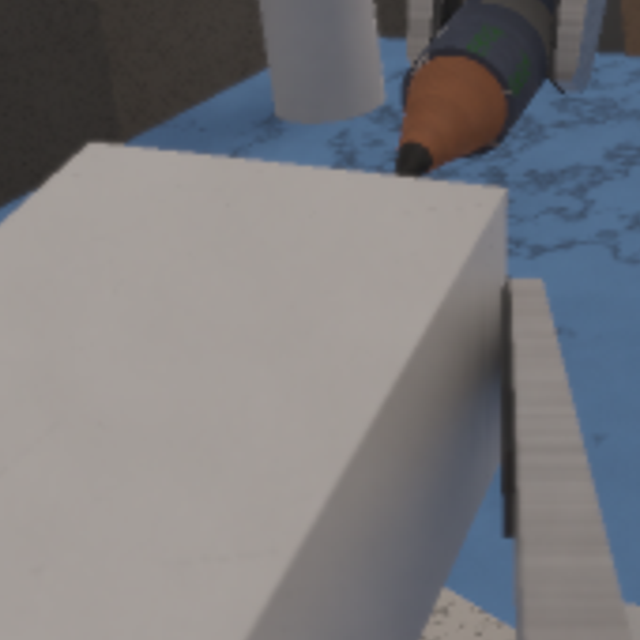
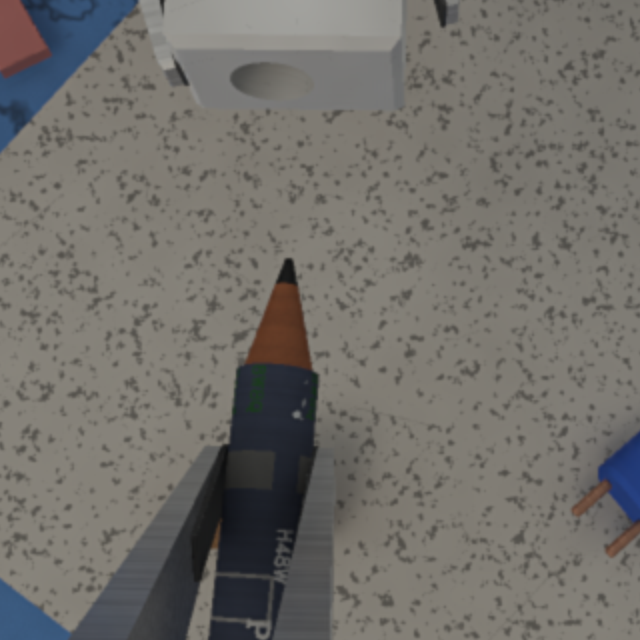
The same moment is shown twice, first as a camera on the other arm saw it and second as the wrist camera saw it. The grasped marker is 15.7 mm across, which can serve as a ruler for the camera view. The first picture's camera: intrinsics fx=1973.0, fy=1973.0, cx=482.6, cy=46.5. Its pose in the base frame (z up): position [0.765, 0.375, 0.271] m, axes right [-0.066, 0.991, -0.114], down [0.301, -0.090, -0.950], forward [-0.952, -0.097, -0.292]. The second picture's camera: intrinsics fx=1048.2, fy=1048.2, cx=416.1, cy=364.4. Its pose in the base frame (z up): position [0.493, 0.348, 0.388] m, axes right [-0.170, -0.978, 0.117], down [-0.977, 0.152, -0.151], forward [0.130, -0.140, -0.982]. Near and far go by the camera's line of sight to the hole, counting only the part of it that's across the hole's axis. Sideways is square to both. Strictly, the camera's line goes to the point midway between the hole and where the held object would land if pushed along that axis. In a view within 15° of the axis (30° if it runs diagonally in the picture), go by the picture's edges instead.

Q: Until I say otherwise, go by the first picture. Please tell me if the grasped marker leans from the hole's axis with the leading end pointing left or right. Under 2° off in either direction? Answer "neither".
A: neither
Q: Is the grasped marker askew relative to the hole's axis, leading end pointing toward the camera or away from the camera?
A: away
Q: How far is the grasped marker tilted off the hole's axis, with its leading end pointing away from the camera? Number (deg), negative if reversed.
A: 3.0
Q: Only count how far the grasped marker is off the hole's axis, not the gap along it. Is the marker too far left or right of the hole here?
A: left
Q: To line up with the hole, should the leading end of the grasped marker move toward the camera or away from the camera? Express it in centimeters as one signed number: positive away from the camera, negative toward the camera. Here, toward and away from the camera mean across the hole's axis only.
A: -0.5
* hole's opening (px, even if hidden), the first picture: (340, 294)
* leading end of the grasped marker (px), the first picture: (399, 178)
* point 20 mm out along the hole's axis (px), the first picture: (396, 212)
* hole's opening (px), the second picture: (272, 82)
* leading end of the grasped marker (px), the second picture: (289, 259)
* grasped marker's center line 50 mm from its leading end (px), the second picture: (264, 517)
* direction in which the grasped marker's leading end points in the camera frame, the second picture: [0.06, -0.97, 0.23]
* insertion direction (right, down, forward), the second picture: [0.02, -0.98, 0.19]
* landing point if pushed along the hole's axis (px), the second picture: (296, 89)
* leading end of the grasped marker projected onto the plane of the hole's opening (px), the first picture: (301, 317)
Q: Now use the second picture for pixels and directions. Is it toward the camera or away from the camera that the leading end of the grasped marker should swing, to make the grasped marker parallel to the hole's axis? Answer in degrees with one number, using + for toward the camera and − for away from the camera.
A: 1.5
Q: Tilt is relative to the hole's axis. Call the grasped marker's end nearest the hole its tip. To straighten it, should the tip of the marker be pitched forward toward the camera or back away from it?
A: The tip should be pitched forward toward the camera.
